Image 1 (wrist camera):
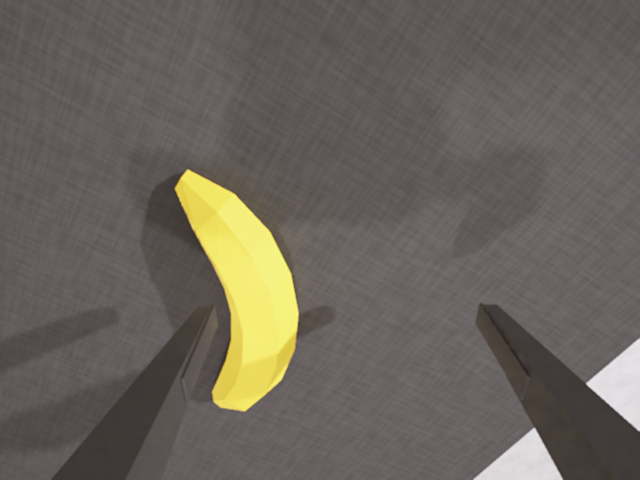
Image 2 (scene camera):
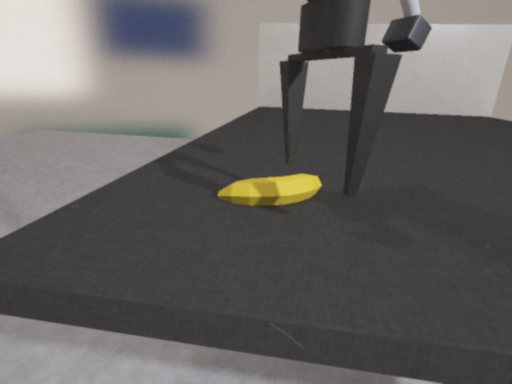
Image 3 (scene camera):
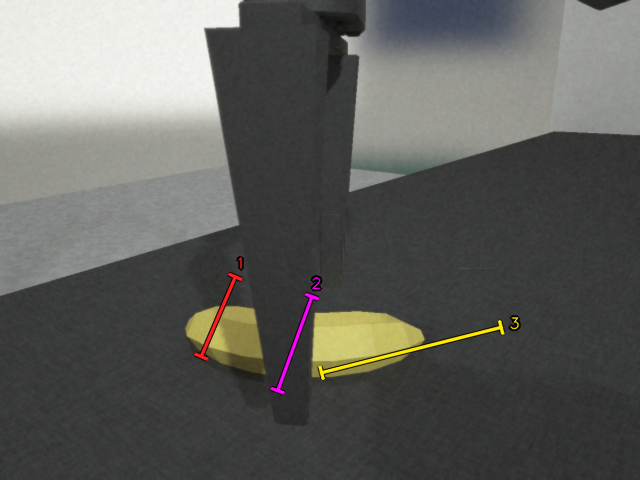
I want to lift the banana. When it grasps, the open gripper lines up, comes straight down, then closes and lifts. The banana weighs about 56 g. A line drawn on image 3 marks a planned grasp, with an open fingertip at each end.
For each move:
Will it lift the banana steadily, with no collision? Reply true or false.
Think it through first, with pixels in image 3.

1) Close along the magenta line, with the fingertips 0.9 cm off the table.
Open fingertips: [277, 390] and [312, 296]
Way in: clear.
The fingers overlap it by 1.7 cm from their tips.
Width at the pads: 3.0 cm
Once gripped, the pads press on it head-on.
Weight: about 56 g
Center of mass: [294, 339], 0.7 cm horizontally from the middle of where it's gripped
The pads can hold that.
Answer: true
